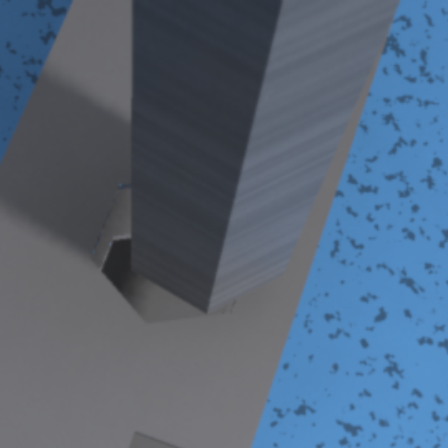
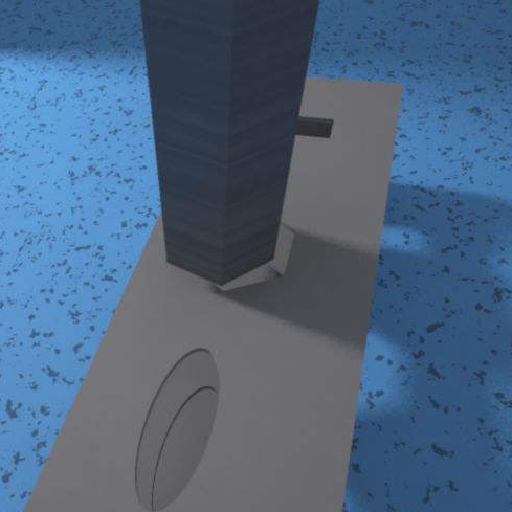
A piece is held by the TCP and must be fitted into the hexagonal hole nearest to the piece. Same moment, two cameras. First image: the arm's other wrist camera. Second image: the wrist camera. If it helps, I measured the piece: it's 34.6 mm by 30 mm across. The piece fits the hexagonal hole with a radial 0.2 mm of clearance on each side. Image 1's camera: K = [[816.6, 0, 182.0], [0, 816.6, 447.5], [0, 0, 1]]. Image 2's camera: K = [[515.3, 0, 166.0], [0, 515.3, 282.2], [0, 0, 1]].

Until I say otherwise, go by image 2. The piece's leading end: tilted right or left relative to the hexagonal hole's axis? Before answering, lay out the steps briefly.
Leading end at (218, 237)
50 mm back along its center line: (223, 85)
If it were straight, that would be at (205, 83)
The difference has a component of 18.1 px right
At about 4.74 px/mm, that's 18.1 / 4.74 = 3.8 mm
Its tail end leans asin(3.8 / 50) = 4° that way, so its leading end points left
Final answer: Left

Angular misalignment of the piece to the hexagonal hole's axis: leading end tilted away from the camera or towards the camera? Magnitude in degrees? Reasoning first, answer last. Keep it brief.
If it were straight, the piece would be seen about 41° from end-on
It's seen about 40° from end-on
Its tail end leans 41 - 40 = 1° towards the camera, so its leading end points away from the camera
Final answer: 1 deg away

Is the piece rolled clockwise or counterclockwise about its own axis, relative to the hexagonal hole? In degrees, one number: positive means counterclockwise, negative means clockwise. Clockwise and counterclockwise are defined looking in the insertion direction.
+18

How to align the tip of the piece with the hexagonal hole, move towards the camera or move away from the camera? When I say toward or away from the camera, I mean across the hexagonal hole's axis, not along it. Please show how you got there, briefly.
Image 2: leading end at (218, 237), hexagonal hole at (238, 244)
Image 1: leading end at (207, 232), hexagonal hole at (175, 248)
Let g be the gap along the axis, d the offset away from image 2's camera, and s the offset to the right in image 2
s ≈ -5.8 mm
In image 2 it looks 2.3 mm out along the axis: 0.64 g + 0.76 d + 0.02 s = 2.3
In image 1 it looks 4.8 mm out along the axis: 0.44 g - 0.87 d - 0.22 s = 4.8
Solving: g = 5.4 mm, d = -1.3 mm
Final answer: Away
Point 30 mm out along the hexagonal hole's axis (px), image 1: (198, 171)
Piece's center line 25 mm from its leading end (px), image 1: (220, 162)
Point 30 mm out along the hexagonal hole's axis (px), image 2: (235, 167)
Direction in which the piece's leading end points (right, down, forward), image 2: [0.06, 0.57, 0.82]
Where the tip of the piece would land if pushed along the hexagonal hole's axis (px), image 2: (219, 248)
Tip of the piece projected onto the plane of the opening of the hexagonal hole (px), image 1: (203, 244)
